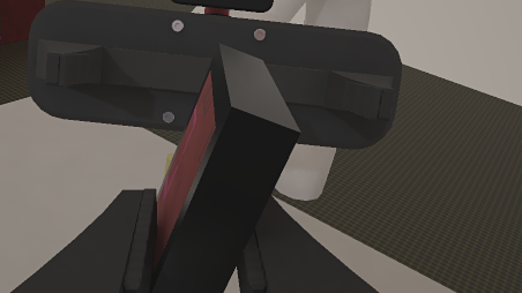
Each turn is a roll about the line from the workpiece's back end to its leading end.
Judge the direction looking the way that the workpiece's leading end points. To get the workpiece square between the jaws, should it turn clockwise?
No
